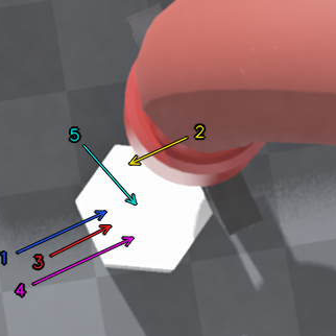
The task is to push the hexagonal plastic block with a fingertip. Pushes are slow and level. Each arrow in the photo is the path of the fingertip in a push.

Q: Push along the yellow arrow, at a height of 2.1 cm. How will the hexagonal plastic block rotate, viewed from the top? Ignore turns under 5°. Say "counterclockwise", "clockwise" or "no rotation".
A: counterclockwise

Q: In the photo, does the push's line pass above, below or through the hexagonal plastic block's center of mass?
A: Above it

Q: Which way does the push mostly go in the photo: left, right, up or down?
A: left
